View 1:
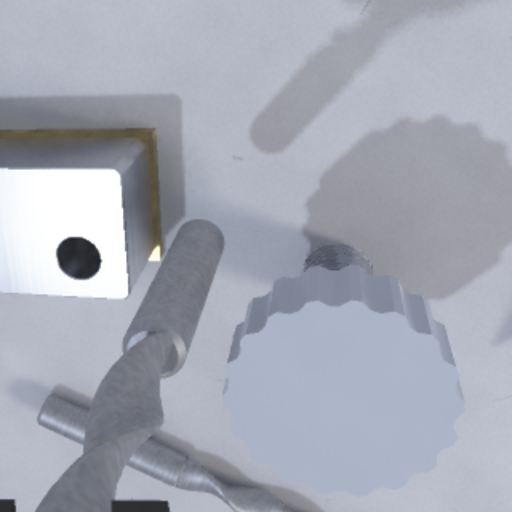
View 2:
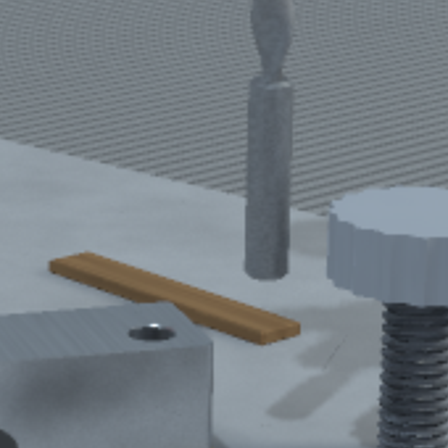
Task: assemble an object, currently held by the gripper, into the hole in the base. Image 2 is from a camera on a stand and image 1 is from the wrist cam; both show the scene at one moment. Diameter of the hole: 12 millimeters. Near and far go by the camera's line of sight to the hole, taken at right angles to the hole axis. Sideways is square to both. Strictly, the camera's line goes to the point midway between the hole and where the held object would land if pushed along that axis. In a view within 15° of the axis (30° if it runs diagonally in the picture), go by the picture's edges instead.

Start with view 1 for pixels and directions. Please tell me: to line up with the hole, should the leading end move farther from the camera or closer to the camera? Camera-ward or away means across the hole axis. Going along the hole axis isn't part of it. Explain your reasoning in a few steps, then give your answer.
View 1: leading end at (200, 240), hole at (78, 258)
View 2: leading end at (266, 275), hole at (151, 333)
Let g be the gap along the axis, d the offset away from view 1's camera, and s the offset to the right in view 1
s ≈ 23.1 mm
In view 1 it looks -20.4 mm out along the axis: 0.5 g + 0.86 d - 0.1 s = -20.4
In view 2 it looks 15.0 mm out along the axis: 0.95 g - 0.3 d - 0.07 s = 15.0
Solving: g = 9.2 mm, d = -26.4 mm
=> farther

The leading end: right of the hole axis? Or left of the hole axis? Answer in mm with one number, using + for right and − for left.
23.1

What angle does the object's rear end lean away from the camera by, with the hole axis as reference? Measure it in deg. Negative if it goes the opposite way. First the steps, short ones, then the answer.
If it were straight, the object would be seen about 24° from end-on
It's seen about 24° from end-on
Its rear end leans 24 - 24 = 0°
=> 0
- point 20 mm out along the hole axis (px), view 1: (52, 292)
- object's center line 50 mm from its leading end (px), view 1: (153, 351)
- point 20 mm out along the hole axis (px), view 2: (152, 255)
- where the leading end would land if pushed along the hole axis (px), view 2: (265, 310)
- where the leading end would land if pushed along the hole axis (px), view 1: (206, 225)
